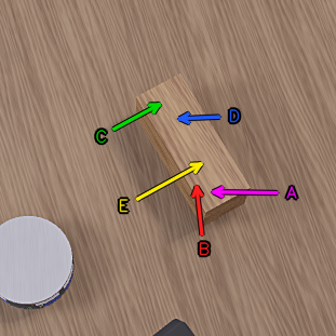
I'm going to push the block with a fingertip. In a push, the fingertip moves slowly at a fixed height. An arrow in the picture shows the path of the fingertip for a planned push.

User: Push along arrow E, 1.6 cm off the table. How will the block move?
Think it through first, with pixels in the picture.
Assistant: The push goes from [137, 198] to [200, 164].
In the picture, it goes mostly right.
The center of mass is at [191, 151].
The push's line passes below the center of mass.
Pushing right, below the center of mass, turns it counterclockwise.
Answer: It slides, and turns counterclockwise by about 30° (seen from above).
